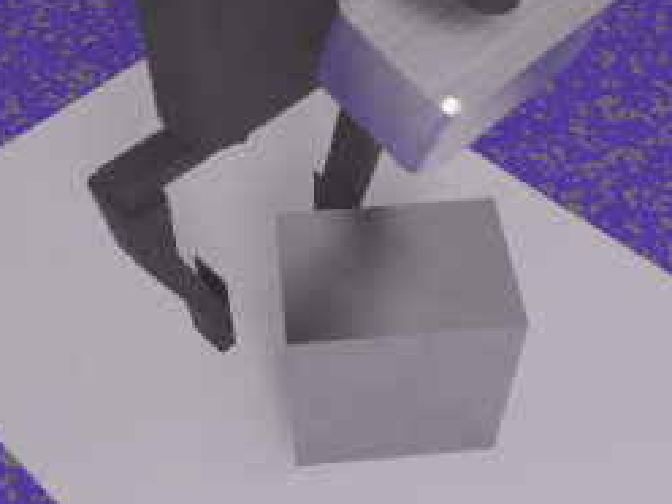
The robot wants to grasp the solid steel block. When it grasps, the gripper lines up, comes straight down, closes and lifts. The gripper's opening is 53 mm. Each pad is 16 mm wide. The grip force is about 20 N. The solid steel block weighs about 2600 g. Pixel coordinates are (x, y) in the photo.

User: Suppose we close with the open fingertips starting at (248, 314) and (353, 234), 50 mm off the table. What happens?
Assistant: It slips out as the fingers close.
